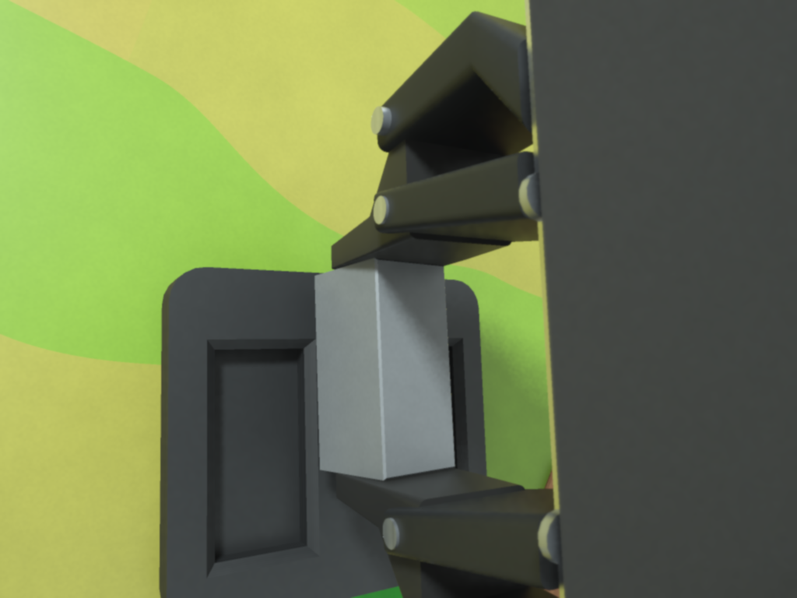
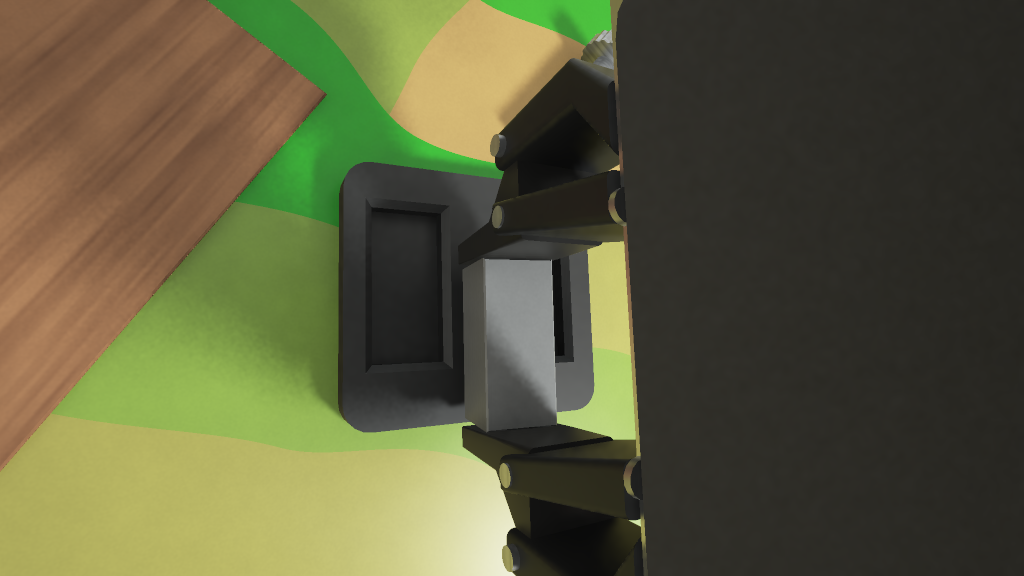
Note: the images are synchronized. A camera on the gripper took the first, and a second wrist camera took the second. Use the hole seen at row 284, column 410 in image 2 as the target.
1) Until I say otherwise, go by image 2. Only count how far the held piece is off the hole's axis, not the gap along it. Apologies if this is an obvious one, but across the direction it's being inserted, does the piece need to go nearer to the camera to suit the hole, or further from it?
nearer
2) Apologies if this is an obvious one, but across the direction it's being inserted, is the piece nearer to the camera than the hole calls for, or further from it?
further
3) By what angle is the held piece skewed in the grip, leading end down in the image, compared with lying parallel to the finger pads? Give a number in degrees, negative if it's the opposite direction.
-1
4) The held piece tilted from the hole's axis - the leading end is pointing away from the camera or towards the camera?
away
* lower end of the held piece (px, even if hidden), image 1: [351, 369]
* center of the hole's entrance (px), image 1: [427, 434]
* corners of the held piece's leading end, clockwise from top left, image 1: [315, 278], [378, 282], [385, 457], [320, 467]
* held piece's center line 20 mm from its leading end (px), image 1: [409, 365]
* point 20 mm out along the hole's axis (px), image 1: [478, 441]
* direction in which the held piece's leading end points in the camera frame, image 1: [-0.62, 0.13, 0.77]
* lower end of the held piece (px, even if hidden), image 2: [494, 341]
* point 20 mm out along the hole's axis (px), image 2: [433, 274]
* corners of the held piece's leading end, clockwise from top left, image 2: [463, 271], [520, 272], [524, 411], [466, 416]
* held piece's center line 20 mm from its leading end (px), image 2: [517, 342]
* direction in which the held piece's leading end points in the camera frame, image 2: [-0.32, 0.09, 0.94]
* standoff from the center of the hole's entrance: 4.9 mm
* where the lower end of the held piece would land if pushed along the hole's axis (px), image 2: [486, 341]
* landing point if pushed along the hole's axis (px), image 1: [341, 370]
